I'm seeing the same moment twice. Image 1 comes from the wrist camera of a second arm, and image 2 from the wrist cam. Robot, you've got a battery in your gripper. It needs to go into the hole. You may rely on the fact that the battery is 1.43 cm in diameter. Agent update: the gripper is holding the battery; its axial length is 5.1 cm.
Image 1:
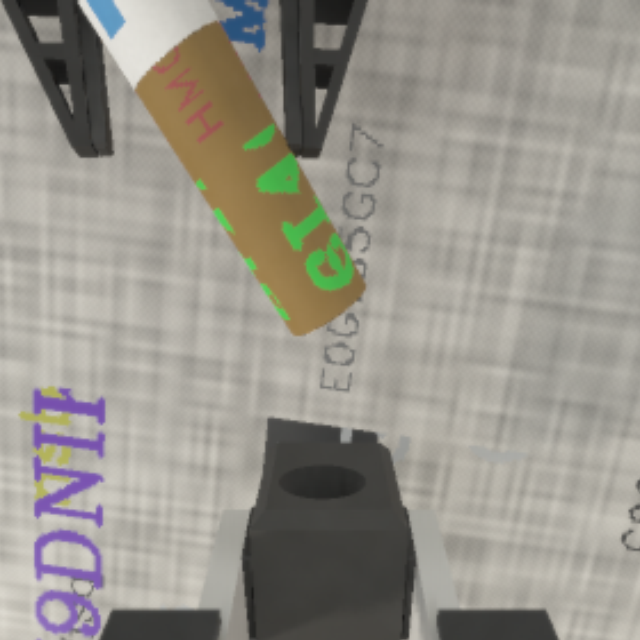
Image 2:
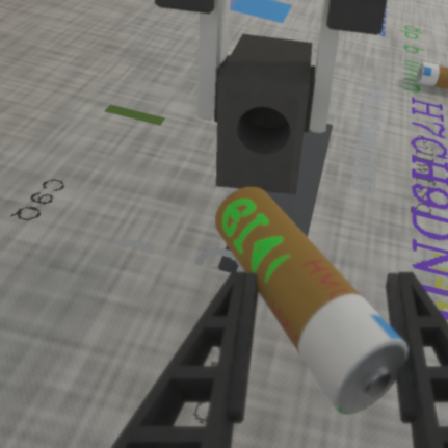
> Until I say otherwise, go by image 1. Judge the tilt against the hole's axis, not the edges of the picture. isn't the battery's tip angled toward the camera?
no
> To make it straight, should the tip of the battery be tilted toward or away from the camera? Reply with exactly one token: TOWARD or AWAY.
TOWARD
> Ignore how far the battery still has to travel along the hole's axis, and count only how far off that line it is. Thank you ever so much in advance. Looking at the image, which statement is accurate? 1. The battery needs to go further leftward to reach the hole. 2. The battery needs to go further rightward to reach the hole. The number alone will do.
1
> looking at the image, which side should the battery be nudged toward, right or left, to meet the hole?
left
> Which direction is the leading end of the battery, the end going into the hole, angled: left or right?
right
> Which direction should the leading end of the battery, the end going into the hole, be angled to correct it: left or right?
left
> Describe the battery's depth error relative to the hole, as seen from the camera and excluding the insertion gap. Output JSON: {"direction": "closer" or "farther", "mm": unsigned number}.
{"direction": "farther", "mm": 8.4}
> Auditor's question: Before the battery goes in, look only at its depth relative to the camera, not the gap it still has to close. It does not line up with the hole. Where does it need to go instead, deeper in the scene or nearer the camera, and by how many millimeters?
Nearer the camera, 8.4 mm
